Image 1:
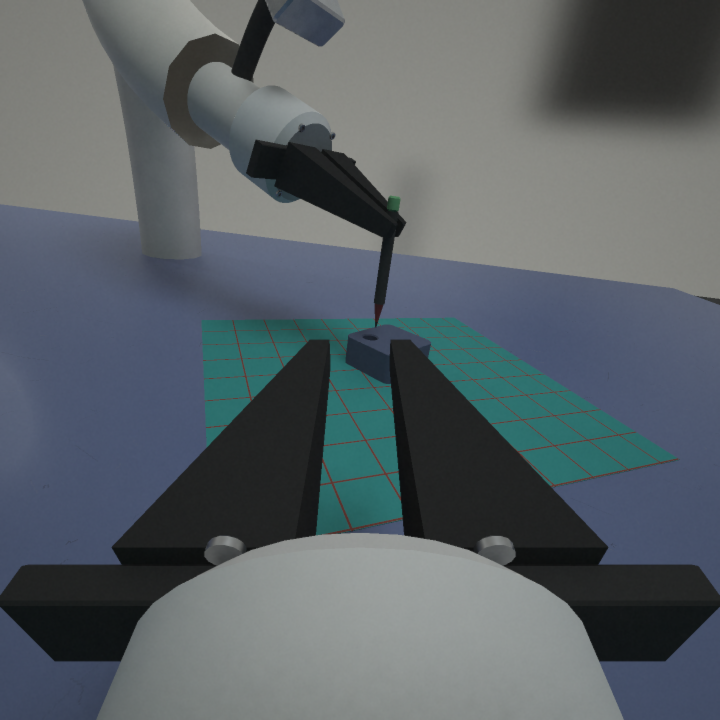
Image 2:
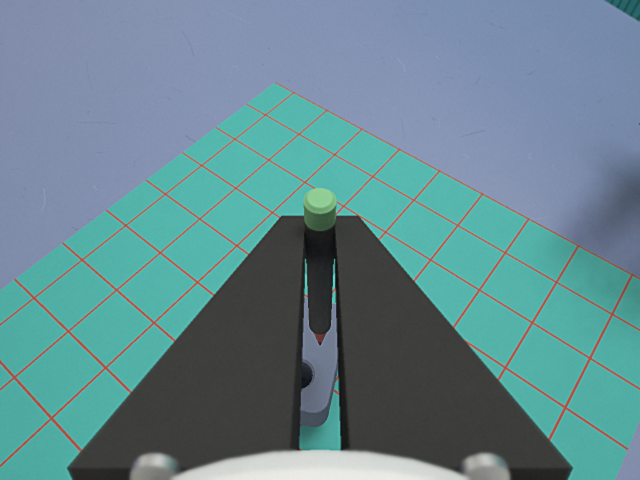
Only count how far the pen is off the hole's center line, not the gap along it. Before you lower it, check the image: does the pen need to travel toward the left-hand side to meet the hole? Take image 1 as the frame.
Yes
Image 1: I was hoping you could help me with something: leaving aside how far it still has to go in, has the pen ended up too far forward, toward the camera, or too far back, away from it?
forward
